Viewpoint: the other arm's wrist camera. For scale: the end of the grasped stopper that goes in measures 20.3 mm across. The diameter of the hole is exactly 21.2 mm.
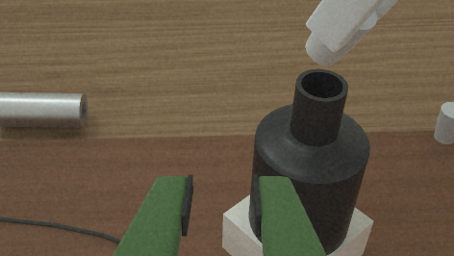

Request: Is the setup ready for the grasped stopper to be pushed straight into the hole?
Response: No. Tilt the grasped stopper's top 21 deg left and 13 deg away from the camera, pivoting on its lower end. Move the grasped stopper 3 mm right and 6 mm away from the camera. Then push it straight in.
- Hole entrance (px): (322, 84)
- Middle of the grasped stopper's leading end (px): (321, 51)
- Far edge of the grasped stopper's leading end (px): (325, 39)
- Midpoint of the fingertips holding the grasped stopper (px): (346, 18)
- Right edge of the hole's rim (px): (343, 88)
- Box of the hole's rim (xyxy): [301, 72, 343, 98]
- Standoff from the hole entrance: 24 mm
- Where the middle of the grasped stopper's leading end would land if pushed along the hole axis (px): (314, 91)
